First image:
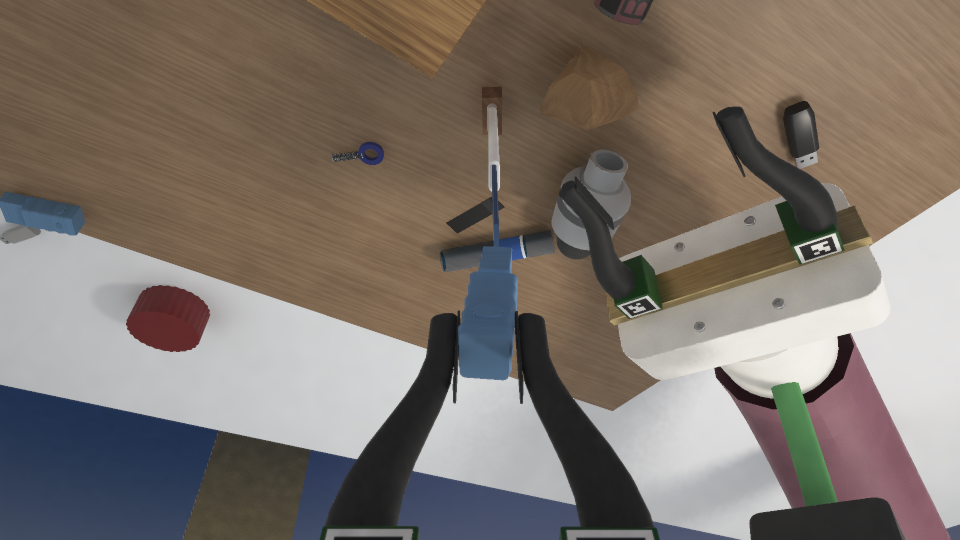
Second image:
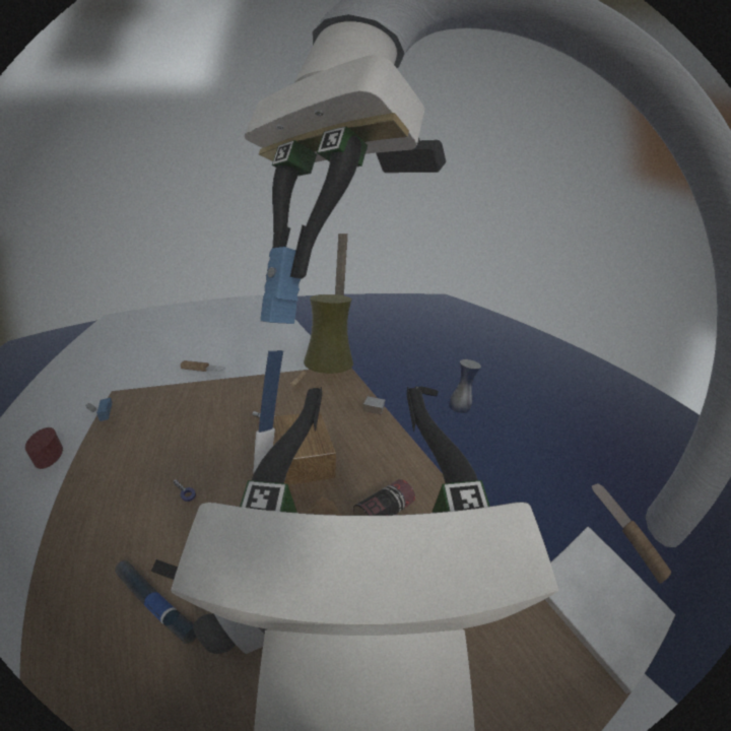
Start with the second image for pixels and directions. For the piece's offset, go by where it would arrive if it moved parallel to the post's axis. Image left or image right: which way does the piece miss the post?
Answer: Image left
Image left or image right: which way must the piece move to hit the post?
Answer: Image right
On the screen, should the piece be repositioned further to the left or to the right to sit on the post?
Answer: It should be repositioned further to the right.
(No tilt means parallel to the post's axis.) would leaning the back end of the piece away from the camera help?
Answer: no
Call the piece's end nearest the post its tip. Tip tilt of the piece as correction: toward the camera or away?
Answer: As correction, the tip should be tilted 4° away from the camera.
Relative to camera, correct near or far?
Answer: Far
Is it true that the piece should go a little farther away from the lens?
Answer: Yes
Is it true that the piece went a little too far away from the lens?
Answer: No
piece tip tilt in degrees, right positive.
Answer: 4
